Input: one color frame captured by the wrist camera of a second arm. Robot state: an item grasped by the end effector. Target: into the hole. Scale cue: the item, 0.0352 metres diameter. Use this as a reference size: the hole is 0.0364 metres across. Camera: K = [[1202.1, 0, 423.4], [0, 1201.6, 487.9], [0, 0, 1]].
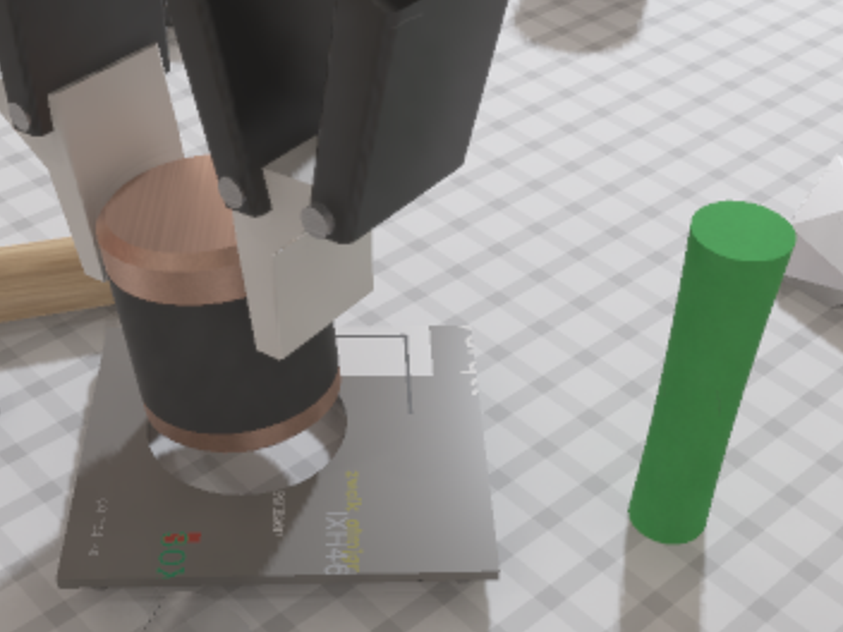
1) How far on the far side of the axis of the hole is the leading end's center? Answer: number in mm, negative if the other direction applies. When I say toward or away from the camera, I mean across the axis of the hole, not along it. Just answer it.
0.3

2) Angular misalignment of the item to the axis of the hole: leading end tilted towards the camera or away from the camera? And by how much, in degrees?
5 degrees towards

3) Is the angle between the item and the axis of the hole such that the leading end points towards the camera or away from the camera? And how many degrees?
5 degrees towards

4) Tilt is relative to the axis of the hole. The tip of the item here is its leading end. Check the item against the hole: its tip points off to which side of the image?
Right

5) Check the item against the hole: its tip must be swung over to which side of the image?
Left

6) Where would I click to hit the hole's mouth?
(247, 422)

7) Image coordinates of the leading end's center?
(244, 396)

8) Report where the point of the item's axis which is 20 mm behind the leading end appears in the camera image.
(225, 302)

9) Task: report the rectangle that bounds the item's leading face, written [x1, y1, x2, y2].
[158, 345, 330, 453]

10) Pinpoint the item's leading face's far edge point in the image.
(240, 346)

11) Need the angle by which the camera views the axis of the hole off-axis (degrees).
47

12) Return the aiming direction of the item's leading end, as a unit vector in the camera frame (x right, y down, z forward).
[0.06, 0.73, 0.68]

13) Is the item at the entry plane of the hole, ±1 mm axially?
No

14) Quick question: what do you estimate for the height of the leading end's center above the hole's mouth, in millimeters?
6.2

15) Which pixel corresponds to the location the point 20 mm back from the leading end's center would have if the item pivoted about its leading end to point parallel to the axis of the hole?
(235, 307)
